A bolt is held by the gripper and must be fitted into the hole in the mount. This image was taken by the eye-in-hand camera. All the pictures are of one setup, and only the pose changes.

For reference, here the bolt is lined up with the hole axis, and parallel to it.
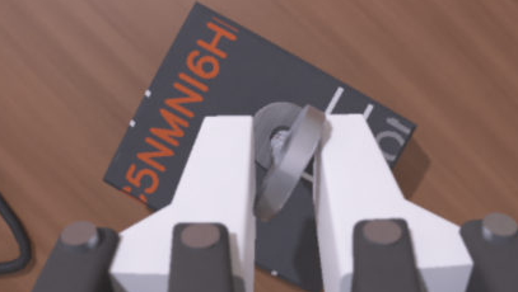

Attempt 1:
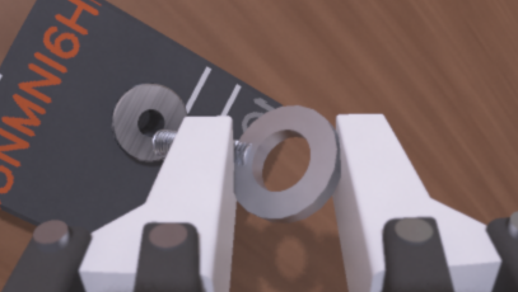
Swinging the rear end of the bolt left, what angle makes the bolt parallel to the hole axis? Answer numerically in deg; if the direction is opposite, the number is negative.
29.9

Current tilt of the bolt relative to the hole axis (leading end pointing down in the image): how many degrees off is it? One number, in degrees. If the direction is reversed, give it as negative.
-2.2

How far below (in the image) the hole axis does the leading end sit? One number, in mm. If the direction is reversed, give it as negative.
3

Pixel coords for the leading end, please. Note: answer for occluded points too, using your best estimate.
x=161, y=142

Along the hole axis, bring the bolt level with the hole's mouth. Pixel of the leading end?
x=151, y=137

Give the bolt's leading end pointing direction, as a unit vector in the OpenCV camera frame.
[-0.84, -0.10, 0.54]

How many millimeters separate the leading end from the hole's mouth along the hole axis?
Can't tell exactly from nearly end-on: about 6 to 19 mm. A look from the side would settle it.

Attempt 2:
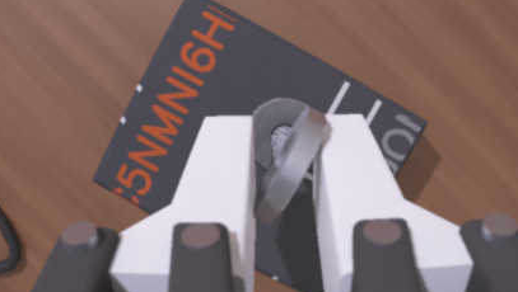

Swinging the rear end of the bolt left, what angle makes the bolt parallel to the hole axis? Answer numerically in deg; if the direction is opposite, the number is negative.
-0.2

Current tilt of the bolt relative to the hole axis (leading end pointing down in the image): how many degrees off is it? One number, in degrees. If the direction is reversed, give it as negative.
-0.1

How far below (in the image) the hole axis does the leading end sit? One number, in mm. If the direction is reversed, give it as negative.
0

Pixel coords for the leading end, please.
x=284, y=138

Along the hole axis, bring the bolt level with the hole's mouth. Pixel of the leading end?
x=284, y=137

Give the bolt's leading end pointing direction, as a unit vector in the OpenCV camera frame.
[-0.03, -0.12, 0.99]

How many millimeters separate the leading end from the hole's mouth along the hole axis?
Can't tell exactly from nearly end-on: about 0 to 11 mm. A look from the side would settle it.

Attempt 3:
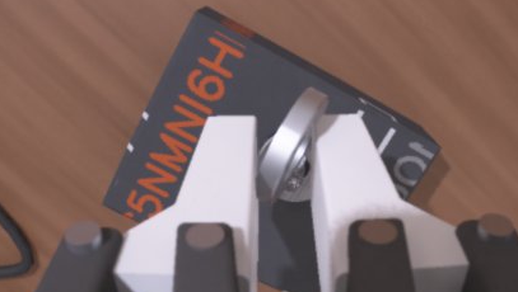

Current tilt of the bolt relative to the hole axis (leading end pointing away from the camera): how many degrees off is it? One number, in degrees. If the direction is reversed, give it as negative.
32.2

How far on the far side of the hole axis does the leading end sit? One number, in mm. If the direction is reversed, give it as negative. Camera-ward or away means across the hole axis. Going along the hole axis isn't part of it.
2

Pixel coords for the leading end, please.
x=290, y=179

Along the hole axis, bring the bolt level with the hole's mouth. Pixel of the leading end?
x=290, y=176

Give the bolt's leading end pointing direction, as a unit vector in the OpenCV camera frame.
[-0.01, 0.27, 0.96]

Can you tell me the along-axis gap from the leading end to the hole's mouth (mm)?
2

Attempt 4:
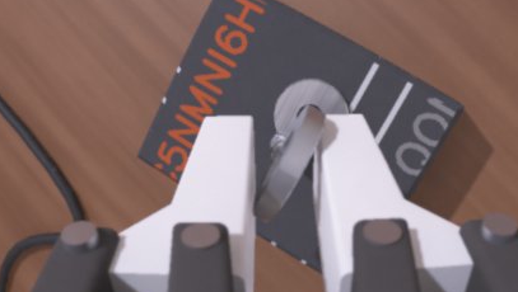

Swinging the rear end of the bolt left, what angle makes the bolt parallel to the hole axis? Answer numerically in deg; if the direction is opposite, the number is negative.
15.5

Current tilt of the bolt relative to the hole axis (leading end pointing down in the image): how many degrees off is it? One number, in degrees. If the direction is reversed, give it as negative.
2.1

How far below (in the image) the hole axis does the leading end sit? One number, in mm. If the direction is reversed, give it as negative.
6

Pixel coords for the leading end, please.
x=283, y=143

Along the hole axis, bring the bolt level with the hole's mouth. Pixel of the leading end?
x=287, y=141

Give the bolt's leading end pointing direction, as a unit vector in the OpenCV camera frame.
[-0.03, -0.08, 1.00]

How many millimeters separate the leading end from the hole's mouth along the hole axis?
Can't tell exactly from nearly end-on: about 0 to 13 mm. A look from the side would settle it.

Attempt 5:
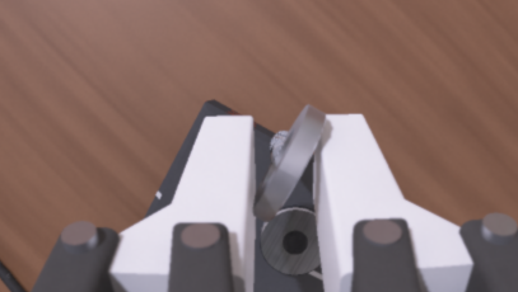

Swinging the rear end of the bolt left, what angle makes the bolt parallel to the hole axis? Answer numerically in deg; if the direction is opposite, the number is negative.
0.0

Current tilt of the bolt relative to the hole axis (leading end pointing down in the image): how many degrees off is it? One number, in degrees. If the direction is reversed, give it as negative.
0.0

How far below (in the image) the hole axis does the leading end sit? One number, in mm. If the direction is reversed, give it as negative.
-26

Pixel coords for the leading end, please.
x=283, y=143

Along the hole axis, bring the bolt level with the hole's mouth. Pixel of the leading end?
x=283, y=139

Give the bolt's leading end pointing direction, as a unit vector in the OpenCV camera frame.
[-0.03, -0.08, 1.00]

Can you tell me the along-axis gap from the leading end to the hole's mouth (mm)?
8

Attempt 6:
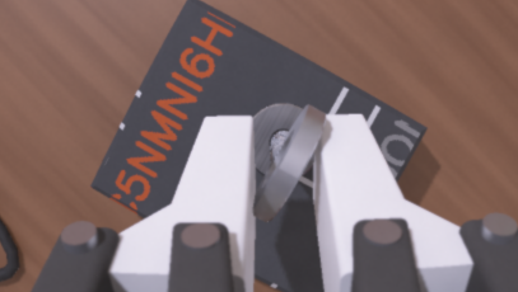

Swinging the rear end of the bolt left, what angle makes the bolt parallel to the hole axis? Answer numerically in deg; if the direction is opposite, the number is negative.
0.1

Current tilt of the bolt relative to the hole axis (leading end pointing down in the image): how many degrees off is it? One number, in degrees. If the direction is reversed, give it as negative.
0.2

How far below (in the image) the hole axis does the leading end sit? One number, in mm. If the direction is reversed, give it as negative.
0

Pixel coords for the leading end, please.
x=283, y=143

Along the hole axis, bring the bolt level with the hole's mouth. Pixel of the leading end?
x=283, y=142

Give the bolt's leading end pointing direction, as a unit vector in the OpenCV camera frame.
[-0.03, -0.08, 1.00]

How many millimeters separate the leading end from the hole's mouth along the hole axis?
Can't tell exactly from nearly end-on: about 0 to 11 mm. A look from the side would settle it.
